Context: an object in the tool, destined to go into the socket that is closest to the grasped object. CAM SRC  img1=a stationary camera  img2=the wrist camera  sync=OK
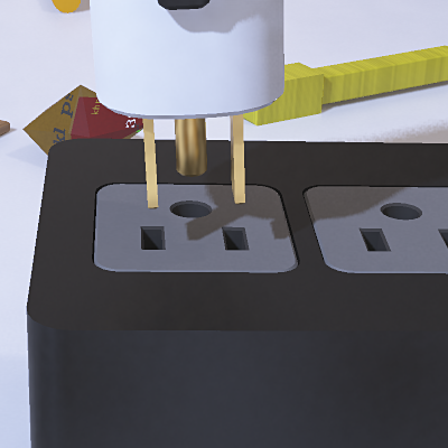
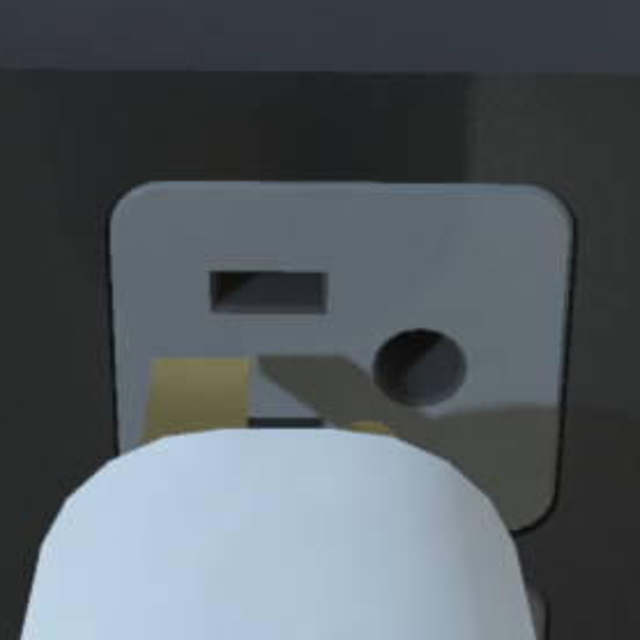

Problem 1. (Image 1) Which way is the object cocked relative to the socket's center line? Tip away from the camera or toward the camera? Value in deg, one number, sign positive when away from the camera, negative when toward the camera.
-1
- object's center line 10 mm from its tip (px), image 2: (278, 557)
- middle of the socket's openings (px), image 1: (192, 224)
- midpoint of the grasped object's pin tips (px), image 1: (194, 186)
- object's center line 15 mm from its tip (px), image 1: (190, 91)
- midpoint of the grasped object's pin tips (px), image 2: (278, 446)
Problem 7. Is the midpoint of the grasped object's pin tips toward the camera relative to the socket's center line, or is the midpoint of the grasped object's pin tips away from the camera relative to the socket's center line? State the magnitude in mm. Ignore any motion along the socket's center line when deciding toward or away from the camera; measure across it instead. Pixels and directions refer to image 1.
4.3 mm toward
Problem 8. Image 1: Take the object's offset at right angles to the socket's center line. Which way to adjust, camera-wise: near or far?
Far.
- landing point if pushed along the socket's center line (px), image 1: (192, 235)
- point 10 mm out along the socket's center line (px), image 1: (194, 165)
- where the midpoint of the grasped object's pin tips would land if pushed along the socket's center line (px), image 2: (280, 363)
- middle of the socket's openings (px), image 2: (339, 367)
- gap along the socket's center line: 8.3 mm
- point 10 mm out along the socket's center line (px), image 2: (342, 469)
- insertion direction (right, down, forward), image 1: [-0.04, 0.89, 0.45]
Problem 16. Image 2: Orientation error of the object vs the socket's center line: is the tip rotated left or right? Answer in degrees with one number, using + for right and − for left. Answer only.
-1
